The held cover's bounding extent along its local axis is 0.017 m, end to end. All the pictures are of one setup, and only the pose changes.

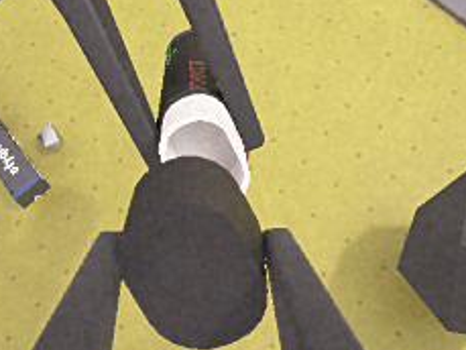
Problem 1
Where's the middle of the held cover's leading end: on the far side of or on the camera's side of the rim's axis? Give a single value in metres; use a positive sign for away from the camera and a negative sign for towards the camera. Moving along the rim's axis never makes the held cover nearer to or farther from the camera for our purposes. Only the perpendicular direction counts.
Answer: 0.0002

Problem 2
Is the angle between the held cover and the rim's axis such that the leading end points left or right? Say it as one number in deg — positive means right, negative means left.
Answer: 3

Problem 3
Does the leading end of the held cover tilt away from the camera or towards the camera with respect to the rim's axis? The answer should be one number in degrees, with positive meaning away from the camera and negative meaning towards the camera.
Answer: -3
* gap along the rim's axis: 0.0273 m

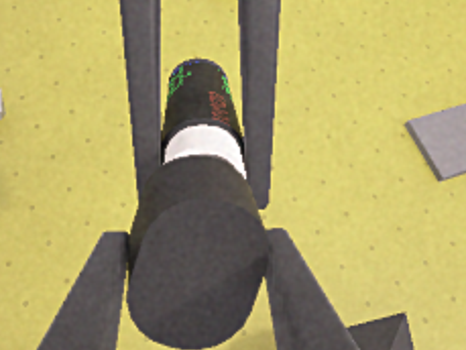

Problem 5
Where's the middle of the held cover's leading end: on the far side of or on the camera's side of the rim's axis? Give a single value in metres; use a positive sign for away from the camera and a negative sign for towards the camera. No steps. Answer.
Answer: -0.0004

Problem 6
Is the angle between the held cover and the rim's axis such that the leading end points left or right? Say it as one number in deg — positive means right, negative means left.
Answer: -4

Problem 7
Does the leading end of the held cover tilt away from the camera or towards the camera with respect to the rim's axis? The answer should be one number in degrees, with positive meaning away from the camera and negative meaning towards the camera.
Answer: -5
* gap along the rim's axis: 0.0101 m

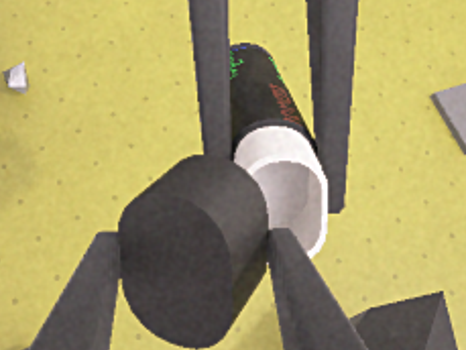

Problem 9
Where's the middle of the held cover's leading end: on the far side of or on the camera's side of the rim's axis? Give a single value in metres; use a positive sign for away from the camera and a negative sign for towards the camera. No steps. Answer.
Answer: -0.0029

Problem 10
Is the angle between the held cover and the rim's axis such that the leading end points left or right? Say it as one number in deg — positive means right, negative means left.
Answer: 27
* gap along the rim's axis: 0.0056 m

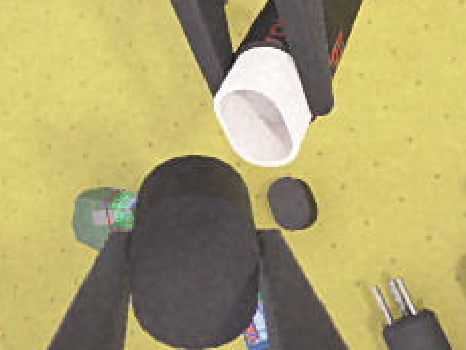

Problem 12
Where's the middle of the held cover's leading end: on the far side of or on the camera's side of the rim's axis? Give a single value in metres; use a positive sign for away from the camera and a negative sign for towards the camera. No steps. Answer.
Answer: -0.0020

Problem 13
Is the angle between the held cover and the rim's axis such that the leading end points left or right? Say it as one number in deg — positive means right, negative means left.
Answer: -14

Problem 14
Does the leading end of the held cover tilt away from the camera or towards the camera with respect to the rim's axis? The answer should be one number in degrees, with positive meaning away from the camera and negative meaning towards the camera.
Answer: 29
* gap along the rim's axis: 0.0336 m

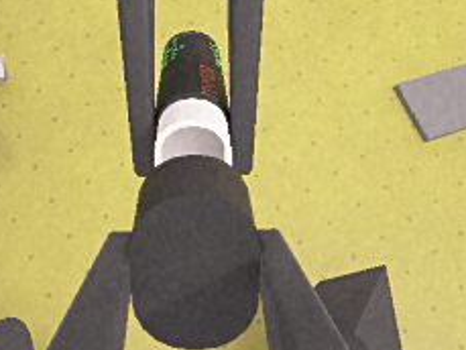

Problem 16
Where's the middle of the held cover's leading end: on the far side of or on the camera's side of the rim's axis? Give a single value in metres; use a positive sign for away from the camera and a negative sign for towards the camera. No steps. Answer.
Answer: 0.0000

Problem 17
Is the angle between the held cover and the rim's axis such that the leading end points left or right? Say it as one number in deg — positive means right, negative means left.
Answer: 0

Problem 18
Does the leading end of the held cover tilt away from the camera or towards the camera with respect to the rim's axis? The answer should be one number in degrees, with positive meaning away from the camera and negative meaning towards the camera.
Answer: 0
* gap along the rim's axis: 0.0247 m

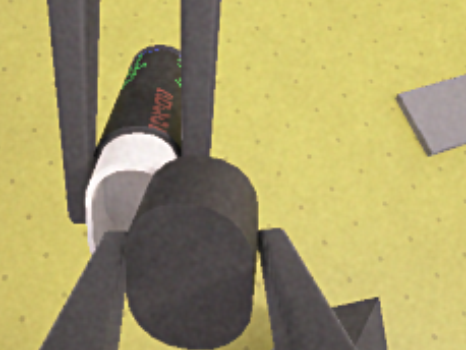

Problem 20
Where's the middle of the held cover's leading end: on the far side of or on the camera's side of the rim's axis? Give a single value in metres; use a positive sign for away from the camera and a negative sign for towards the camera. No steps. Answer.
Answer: -0.0026

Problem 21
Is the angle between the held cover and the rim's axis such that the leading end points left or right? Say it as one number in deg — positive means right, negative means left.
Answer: 7

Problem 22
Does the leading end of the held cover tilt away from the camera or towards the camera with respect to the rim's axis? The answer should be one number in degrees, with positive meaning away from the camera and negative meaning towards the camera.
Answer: -5
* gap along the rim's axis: 0.0021 m

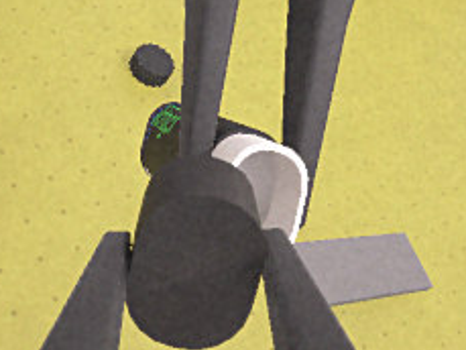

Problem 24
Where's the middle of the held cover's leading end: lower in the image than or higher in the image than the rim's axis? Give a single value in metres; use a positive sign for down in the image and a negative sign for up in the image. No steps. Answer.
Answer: 0.0021

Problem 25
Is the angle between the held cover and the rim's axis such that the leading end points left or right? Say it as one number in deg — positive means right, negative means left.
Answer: 13

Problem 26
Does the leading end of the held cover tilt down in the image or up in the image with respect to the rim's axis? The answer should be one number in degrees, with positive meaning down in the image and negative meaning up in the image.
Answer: -14
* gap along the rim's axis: 0.0046 m

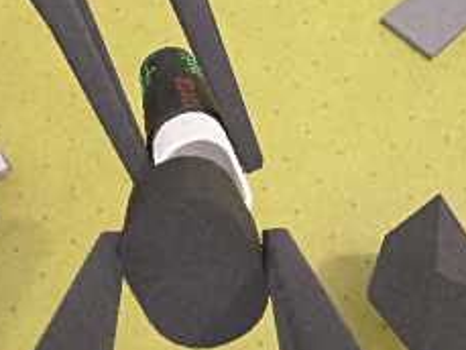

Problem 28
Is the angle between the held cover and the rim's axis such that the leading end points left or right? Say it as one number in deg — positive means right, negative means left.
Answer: 6

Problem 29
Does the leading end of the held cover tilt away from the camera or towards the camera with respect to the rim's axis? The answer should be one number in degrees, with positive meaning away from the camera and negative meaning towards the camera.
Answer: -1
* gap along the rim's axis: 0.0152 m
